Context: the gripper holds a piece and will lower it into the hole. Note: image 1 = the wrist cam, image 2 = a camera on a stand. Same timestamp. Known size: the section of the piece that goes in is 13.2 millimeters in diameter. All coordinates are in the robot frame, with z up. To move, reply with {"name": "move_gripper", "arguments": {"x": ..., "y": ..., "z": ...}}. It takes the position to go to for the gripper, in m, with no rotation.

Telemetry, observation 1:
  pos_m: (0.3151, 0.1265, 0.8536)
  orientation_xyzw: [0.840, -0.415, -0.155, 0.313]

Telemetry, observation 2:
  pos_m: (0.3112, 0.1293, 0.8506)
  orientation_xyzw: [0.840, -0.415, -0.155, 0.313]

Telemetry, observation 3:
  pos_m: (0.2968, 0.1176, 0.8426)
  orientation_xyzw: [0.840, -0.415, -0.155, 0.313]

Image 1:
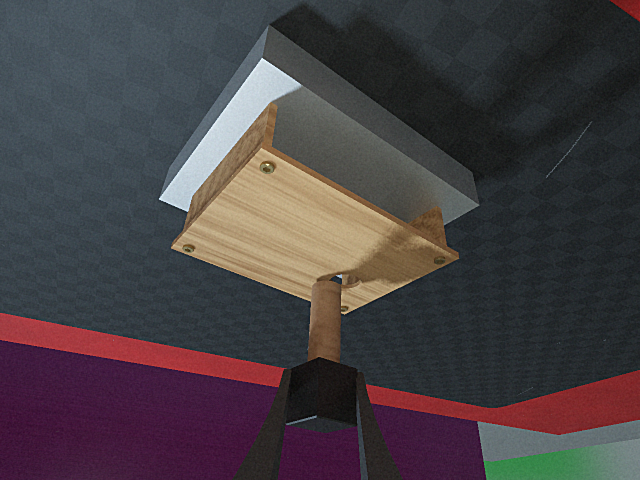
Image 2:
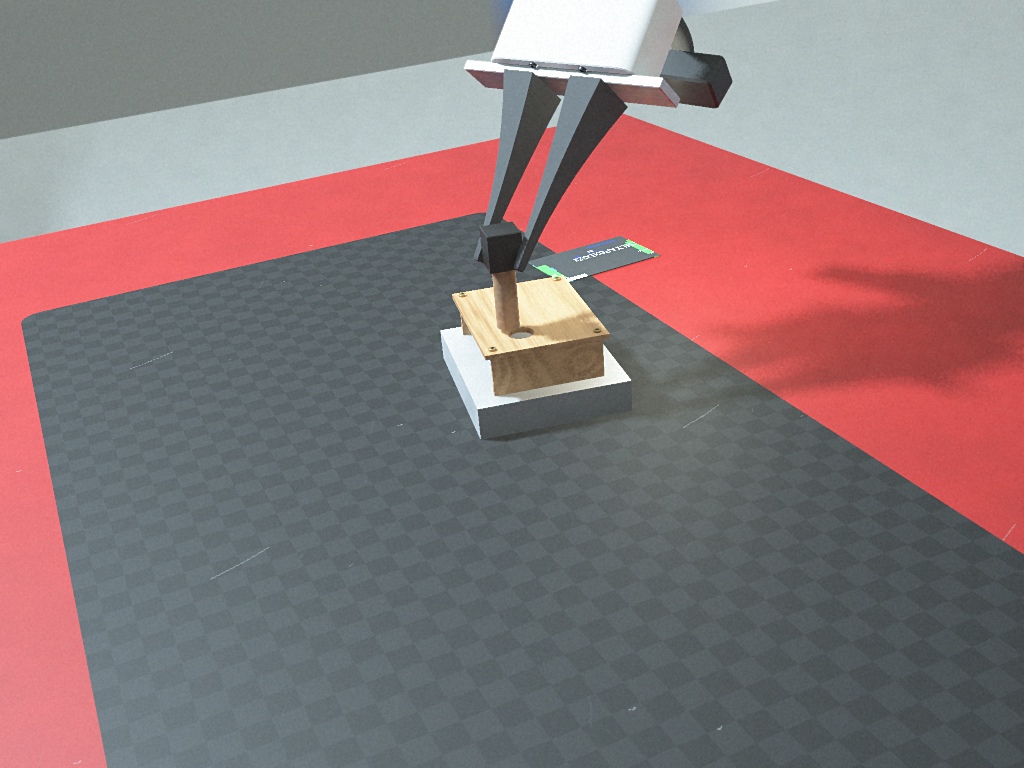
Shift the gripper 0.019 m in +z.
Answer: {"name": "move_gripper", "arguments": {"x": 0.2968, "y": 0.1176, "z": 0.8616}}
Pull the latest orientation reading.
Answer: [0.840, -0.415, -0.155, 0.313]
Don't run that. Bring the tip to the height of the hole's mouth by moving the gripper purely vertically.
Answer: {"name": "move_gripper", "arguments": {"x": 0.2968, "y": 0.1176, "z": 0.8399}}
